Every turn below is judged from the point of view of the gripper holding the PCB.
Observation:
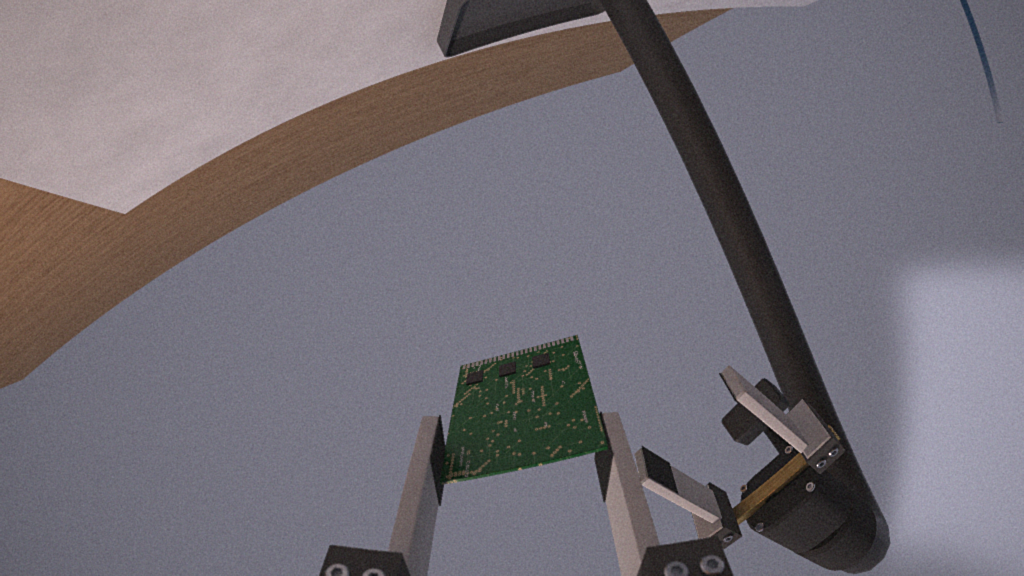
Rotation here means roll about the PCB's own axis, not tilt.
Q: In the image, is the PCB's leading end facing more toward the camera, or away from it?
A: away

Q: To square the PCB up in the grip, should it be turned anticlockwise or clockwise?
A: clockwise
